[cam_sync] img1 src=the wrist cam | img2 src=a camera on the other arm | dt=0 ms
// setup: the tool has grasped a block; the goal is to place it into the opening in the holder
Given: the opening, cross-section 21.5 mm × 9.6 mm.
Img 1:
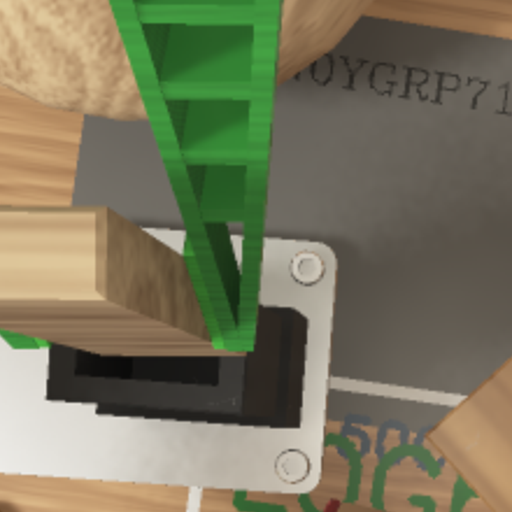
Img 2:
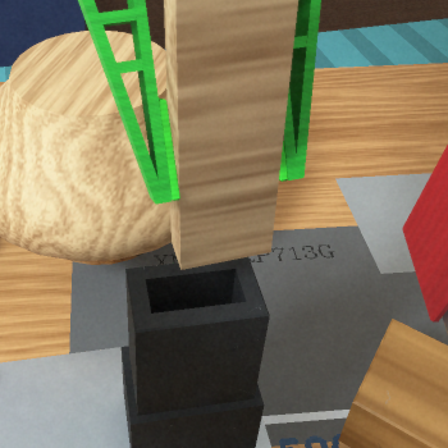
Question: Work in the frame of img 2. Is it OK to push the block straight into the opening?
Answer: No. Tilt the block's rear end 2° to the right, pivoting on its tip. Roll it 4° clockwise, as seen from its rear end. Shift the block 5.0 mm to the left and 4.7 mm nearer to the camera. Then push it straight in.
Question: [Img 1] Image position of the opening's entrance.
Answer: [148, 349]
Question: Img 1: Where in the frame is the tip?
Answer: [177, 326]
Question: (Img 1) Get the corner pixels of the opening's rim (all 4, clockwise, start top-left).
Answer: [79, 311], [222, 323], [218, 386], [74, 375]
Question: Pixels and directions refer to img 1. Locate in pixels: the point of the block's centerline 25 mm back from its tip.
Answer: [126, 306]
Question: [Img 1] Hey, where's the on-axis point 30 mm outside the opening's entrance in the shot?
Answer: [91, 334]
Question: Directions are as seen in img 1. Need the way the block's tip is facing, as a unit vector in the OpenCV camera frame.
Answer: [-0.02, 0.02, 1.00]
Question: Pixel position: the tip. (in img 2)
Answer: [220, 249]
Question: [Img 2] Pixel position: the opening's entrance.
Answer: [195, 290]
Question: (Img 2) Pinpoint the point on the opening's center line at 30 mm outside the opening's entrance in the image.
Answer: [201, 192]
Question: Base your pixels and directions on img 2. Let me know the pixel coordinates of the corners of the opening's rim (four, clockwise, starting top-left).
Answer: [145, 279], [235, 268], [246, 301], [151, 313]
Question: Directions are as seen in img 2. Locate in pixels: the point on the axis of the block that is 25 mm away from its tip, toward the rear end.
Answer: [223, 162]
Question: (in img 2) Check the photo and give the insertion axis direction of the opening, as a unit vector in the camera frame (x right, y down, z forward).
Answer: [0.00, 0.79, 0.61]
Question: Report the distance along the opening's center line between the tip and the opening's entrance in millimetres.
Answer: 9.2 mm
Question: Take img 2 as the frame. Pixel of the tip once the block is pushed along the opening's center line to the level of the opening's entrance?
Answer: [217, 276]
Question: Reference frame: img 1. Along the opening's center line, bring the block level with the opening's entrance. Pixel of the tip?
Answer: [190, 331]
